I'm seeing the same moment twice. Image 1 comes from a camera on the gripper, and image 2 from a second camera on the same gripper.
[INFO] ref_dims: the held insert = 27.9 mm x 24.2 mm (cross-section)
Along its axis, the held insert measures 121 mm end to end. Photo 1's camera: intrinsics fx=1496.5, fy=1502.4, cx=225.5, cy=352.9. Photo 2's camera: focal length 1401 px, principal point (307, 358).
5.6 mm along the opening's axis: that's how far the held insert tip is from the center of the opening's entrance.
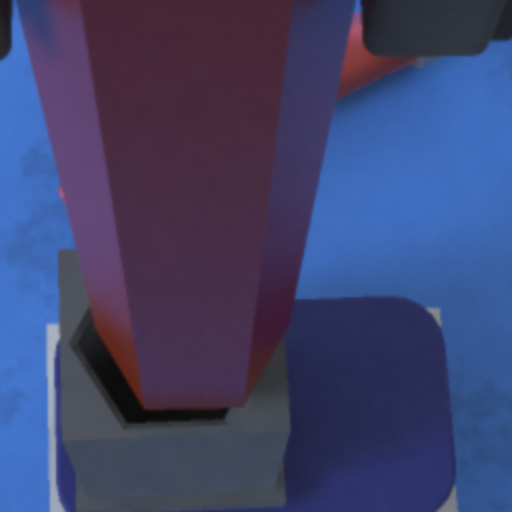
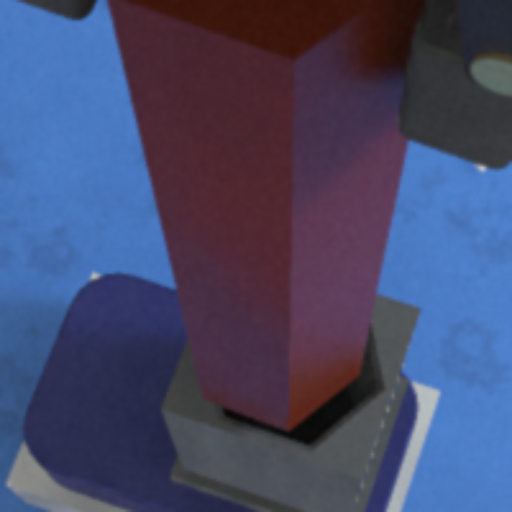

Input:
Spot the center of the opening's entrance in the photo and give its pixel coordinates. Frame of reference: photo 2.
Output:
(292, 358)
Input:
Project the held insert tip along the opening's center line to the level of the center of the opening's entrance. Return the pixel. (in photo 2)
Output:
(274, 352)
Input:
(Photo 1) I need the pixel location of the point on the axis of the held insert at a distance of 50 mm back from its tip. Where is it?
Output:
(190, 202)
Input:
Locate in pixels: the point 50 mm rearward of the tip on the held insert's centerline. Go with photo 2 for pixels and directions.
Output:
(271, 230)
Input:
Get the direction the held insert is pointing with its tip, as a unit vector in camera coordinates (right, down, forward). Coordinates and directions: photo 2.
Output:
[-0.02, 0.26, 0.97]
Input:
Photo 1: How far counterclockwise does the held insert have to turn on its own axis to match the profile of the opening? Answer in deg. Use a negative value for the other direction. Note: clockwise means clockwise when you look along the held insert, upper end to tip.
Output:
2
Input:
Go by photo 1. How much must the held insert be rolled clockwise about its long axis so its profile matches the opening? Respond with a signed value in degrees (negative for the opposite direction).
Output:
-2
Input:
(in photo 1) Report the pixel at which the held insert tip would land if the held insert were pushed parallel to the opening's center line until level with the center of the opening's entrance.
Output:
(192, 336)
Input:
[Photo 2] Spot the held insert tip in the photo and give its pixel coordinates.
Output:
(274, 343)
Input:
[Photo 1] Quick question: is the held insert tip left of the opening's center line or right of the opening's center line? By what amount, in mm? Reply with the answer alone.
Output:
right, 3.0 mm
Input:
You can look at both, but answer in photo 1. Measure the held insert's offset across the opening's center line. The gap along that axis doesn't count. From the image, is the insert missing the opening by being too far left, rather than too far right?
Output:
No
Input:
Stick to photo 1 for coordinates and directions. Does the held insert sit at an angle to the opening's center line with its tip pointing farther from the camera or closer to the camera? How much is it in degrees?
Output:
0°
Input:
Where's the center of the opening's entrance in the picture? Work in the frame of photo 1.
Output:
(172, 338)
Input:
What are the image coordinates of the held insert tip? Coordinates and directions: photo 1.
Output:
(192, 326)
